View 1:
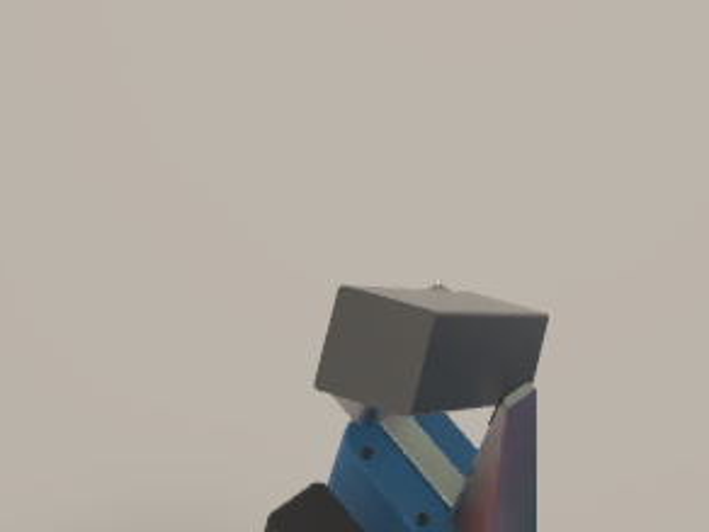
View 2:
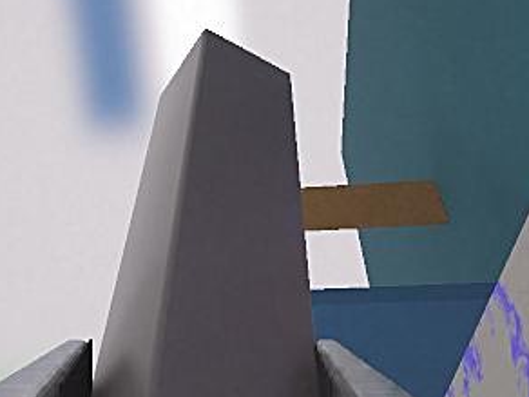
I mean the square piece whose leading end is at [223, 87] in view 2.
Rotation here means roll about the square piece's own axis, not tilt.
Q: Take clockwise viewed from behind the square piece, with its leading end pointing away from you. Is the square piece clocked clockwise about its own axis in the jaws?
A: yes
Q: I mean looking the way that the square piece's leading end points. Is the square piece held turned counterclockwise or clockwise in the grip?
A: clockwise
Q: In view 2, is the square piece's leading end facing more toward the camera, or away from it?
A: away
